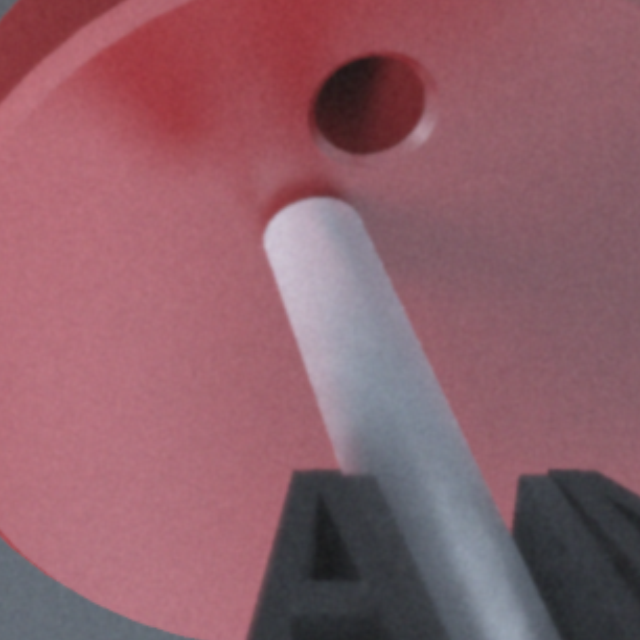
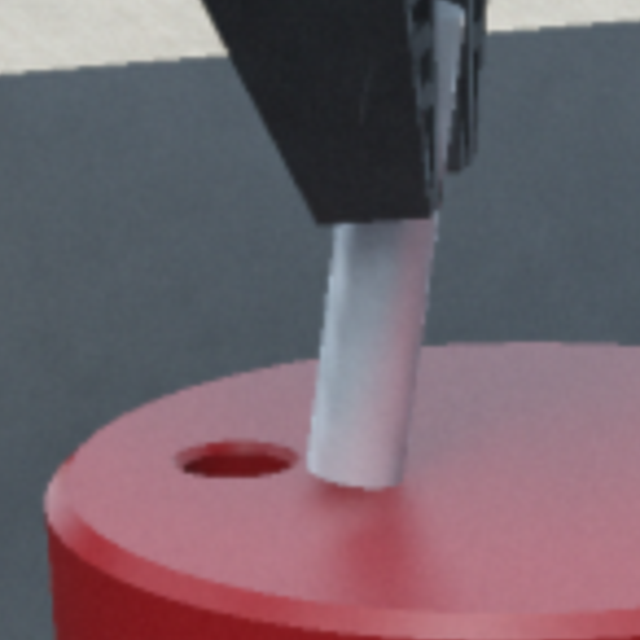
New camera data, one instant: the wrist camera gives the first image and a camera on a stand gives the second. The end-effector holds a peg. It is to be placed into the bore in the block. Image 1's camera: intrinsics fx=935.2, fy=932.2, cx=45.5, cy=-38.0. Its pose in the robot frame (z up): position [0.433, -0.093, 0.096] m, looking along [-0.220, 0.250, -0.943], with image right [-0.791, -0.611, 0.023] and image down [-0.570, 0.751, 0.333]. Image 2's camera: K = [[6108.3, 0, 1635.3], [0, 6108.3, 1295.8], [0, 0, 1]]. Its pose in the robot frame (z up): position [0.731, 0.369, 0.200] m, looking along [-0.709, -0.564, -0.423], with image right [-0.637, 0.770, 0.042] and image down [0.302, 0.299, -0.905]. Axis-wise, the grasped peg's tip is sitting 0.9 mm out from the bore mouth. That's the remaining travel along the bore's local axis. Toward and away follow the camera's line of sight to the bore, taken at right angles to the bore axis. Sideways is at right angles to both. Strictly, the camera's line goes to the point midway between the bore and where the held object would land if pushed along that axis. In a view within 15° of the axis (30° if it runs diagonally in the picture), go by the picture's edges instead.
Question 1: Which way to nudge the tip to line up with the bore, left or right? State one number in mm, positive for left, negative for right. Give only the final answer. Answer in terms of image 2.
+10.8
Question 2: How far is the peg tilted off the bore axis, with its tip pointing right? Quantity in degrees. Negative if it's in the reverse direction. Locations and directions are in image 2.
-10
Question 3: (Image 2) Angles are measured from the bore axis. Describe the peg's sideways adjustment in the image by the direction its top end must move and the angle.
Left, 10°
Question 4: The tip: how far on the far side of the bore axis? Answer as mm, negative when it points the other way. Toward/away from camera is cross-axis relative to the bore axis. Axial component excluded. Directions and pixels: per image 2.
-7.4
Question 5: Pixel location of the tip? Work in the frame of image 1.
[312, 234]
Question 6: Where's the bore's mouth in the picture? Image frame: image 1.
[373, 110]
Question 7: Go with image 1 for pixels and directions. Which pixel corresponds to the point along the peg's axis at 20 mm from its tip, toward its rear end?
[394, 434]
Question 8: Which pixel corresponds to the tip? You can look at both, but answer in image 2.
[355, 471]
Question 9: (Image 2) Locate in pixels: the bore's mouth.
[236, 459]
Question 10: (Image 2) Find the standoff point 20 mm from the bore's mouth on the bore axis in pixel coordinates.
[224, 251]
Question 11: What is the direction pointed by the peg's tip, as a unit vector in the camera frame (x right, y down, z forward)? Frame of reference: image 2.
[-0.21, 0.90, 0.39]
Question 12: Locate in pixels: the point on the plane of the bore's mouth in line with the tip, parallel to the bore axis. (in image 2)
[355, 480]
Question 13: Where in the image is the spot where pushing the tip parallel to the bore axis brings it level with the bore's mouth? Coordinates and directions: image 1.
[309, 228]
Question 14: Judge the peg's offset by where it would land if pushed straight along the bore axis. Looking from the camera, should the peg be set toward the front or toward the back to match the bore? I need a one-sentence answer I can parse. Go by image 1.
It should be set toward the front.
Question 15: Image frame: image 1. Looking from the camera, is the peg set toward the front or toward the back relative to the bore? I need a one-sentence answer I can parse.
It is set toward the back.
